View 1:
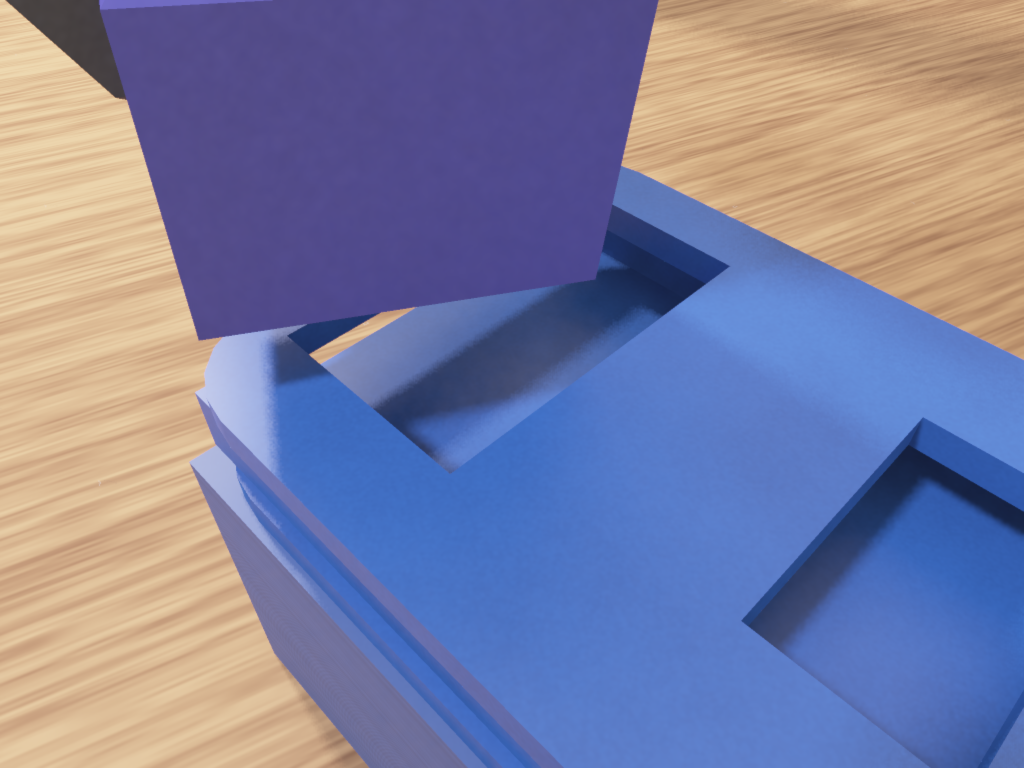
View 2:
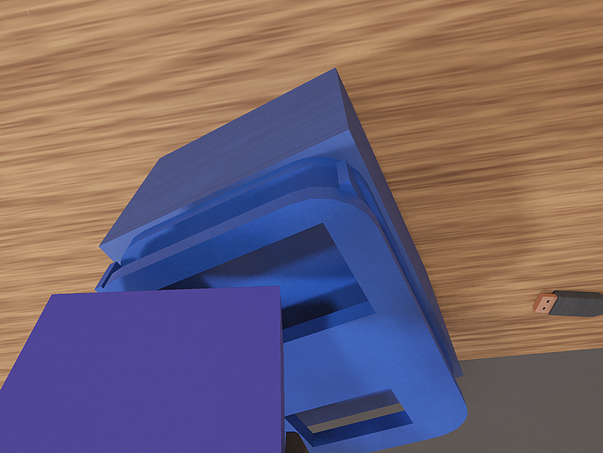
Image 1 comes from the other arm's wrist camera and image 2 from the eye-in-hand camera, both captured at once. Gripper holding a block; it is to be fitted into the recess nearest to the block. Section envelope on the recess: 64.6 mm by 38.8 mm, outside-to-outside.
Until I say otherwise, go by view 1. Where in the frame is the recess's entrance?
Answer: (518, 299)
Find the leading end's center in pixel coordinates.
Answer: (386, 240)
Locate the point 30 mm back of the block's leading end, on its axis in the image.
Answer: (380, 57)
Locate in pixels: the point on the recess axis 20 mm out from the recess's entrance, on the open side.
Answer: (519, 194)
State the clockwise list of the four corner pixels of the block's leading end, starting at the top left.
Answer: (189, 201), (527, 163), (589, 280), (204, 339)
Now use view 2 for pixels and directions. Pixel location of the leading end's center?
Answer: (179, 324)
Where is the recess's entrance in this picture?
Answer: (255, 306)
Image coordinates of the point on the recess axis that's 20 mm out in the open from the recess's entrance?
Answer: (247, 361)
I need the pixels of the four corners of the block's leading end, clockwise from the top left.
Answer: (56, 293), (277, 285), (281, 349), (96, 357)
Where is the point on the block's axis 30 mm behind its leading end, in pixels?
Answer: (155, 438)
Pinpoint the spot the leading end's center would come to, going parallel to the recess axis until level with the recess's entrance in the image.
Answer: (190, 293)
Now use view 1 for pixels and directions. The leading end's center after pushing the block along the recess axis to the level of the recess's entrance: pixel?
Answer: (394, 302)
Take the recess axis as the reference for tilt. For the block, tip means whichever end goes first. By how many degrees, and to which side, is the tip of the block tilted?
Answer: 5° to the left
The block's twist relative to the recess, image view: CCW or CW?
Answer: CW
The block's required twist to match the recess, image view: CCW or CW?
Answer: CCW
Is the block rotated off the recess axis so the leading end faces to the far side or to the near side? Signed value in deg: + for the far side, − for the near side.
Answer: +5
